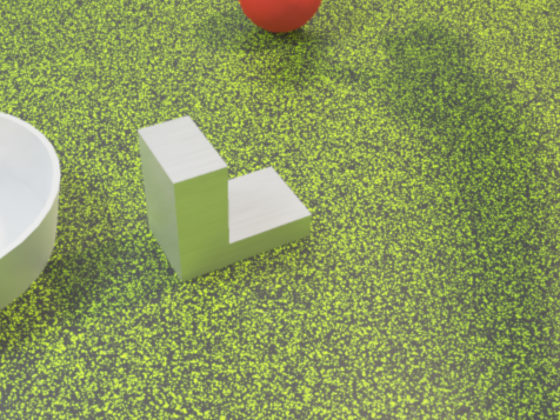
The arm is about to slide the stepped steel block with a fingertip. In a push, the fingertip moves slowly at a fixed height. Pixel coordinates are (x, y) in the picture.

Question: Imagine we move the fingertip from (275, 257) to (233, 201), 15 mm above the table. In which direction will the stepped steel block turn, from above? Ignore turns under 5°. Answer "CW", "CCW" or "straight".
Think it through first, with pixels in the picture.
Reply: In the picture, it goes mostly up.
The center of mass is at (205, 204). Projected to the push's height, it's at (206, 220).
The push's line passes right of the center of mass.
Pushing up, right of the center of mass, turns it counterclockwise.
Answer: CCW
